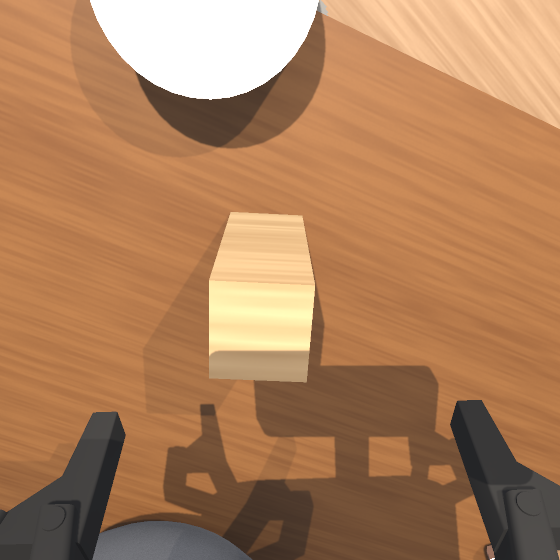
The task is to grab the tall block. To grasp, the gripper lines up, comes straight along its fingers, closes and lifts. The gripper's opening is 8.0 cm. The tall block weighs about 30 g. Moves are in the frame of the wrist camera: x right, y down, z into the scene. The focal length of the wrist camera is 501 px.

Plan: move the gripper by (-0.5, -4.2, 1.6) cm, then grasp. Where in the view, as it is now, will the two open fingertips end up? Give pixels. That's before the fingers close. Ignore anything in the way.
(121, 255) and (413, 245)

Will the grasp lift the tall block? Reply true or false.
true
